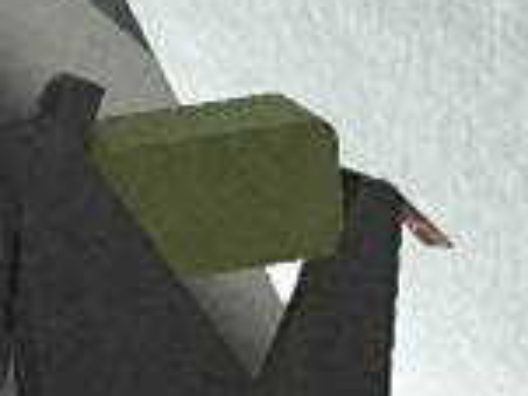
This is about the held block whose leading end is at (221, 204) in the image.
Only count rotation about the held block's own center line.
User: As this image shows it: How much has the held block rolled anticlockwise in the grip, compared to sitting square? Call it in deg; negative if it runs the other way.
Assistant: 26

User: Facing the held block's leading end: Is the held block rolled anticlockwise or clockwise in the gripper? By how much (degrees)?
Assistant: 26° anticlockwise

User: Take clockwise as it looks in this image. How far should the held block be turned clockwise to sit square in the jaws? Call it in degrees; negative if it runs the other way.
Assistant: 26
